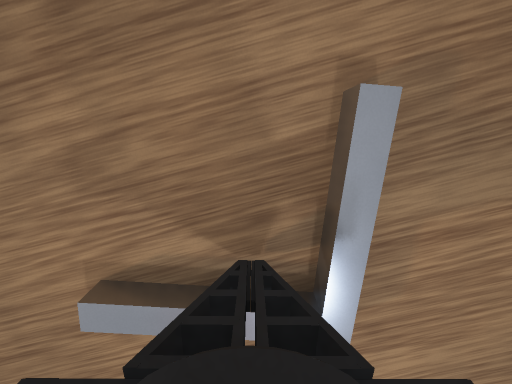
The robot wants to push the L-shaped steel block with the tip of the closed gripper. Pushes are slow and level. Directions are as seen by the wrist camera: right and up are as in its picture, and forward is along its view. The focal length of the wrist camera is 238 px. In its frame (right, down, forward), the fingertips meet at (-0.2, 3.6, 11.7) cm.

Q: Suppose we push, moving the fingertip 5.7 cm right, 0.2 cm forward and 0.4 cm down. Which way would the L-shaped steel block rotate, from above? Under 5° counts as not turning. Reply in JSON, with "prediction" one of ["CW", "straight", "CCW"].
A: {"prediction": "straight"}
